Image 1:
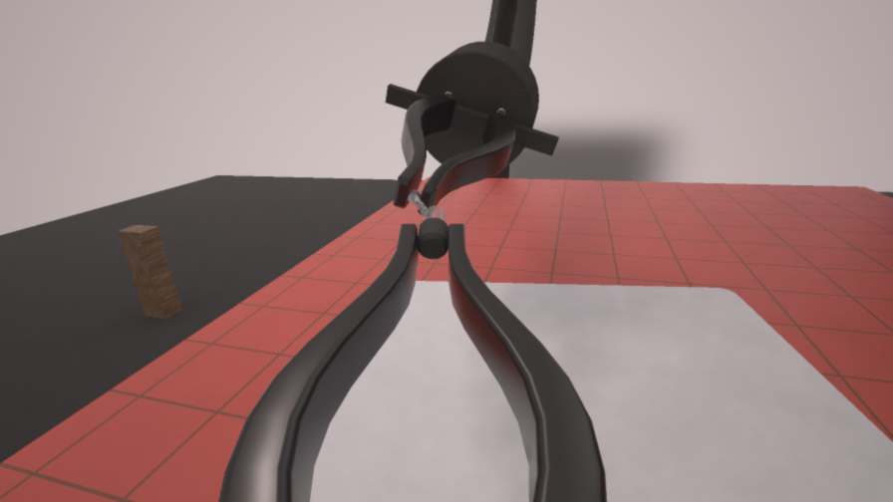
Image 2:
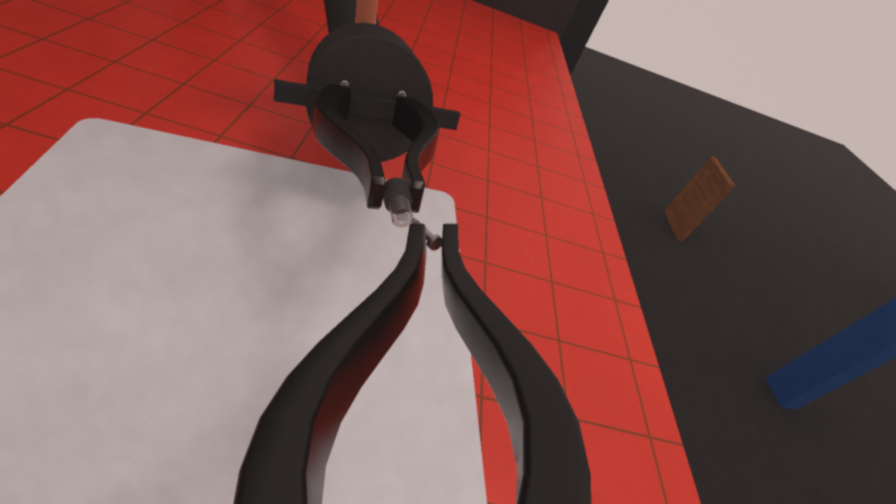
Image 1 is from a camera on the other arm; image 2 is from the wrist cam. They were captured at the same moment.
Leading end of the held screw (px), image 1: (425, 212)
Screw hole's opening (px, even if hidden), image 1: (435, 214)
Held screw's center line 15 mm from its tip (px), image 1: (413, 196)
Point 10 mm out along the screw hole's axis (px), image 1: (436, 203)
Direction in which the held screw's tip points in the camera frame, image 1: [0.35, 0.50, -0.79]
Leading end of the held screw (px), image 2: (414, 220)
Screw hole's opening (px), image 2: (402, 218)
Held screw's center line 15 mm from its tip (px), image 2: (435, 243)
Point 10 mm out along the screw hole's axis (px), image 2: (406, 233)
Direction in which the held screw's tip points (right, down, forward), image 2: [-0.54, -0.57, 0.61]
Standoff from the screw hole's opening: 1.4 mm
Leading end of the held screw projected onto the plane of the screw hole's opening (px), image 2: (413, 218)
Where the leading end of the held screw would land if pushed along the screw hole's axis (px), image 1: (424, 213)

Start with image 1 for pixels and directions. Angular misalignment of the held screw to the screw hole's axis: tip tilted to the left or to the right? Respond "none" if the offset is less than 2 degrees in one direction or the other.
Right

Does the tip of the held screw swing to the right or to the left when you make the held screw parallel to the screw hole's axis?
Left

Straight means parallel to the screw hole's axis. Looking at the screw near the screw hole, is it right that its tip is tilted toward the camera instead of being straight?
Yes
